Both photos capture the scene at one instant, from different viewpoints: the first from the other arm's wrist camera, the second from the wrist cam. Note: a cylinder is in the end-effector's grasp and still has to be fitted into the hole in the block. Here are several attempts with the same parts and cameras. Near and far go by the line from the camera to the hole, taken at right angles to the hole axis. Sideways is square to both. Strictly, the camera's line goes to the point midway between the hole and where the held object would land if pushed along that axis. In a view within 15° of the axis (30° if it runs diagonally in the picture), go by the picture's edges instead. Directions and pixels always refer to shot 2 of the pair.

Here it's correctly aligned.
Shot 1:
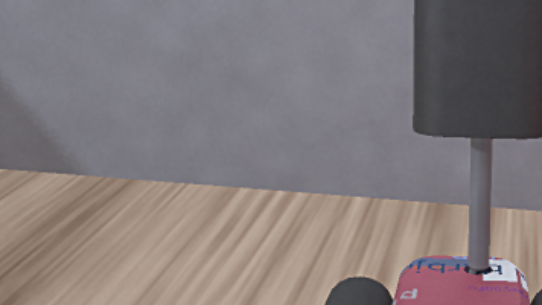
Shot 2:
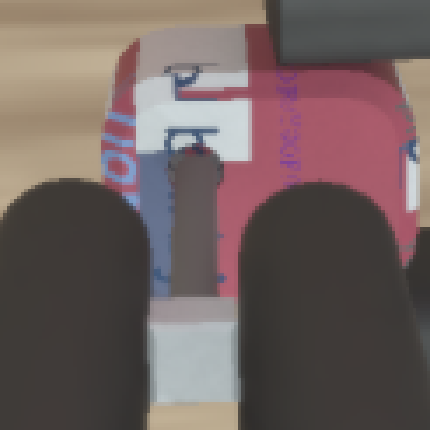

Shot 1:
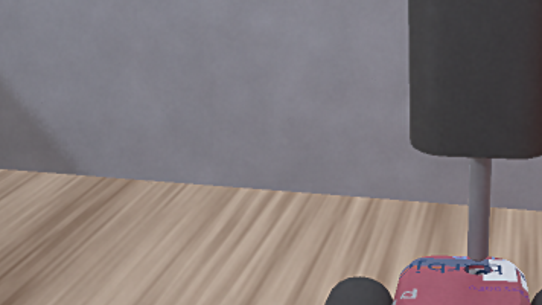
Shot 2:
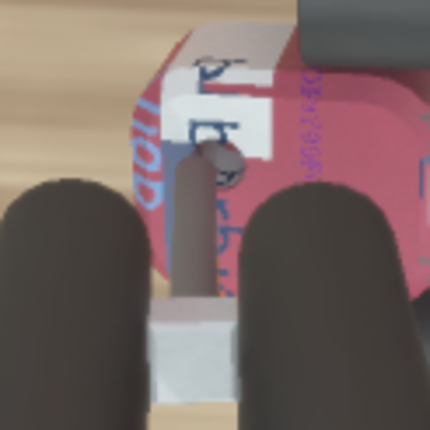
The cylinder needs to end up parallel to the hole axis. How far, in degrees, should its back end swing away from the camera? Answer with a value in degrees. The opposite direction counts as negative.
+5.6

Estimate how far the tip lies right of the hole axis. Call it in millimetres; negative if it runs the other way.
-1.6

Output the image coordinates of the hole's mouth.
(217, 164)

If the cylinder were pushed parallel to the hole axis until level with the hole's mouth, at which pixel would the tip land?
(199, 164)

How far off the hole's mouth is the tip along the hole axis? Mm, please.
1.7 mm

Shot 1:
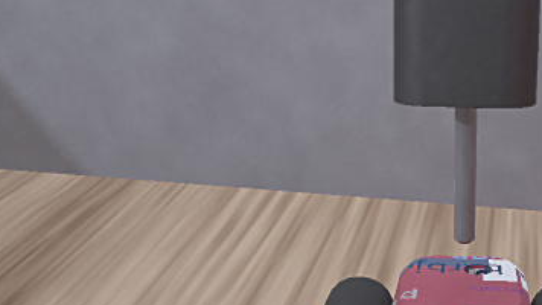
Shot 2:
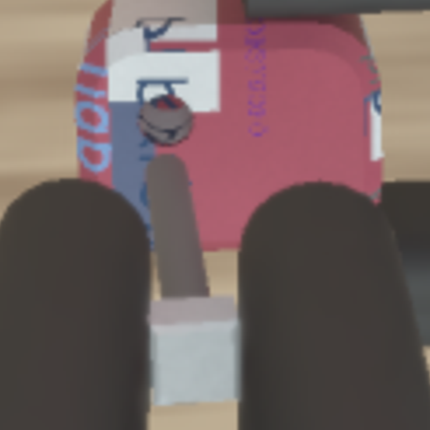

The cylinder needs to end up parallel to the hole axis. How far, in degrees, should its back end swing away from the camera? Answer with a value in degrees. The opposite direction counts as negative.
0.0

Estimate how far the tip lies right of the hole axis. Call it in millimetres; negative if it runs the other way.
+0.2

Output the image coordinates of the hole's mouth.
(165, 120)

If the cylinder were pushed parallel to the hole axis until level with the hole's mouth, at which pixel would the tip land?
(166, 147)

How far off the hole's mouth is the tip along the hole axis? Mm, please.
5.6 mm

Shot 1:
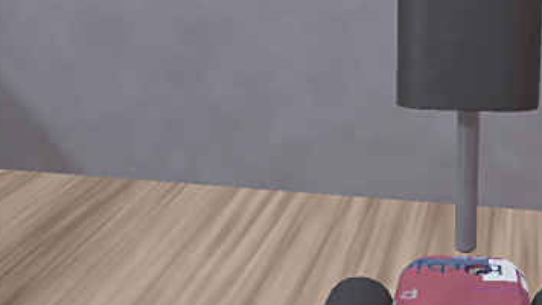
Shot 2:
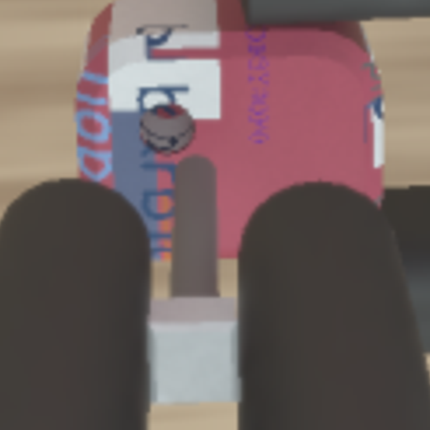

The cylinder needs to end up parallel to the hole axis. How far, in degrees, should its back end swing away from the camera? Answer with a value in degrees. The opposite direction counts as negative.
0.0

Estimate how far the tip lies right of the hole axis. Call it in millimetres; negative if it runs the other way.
+2.8

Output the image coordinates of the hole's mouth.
(167, 128)

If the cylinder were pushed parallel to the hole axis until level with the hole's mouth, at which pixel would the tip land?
(195, 152)

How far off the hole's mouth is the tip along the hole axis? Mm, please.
4.7 mm
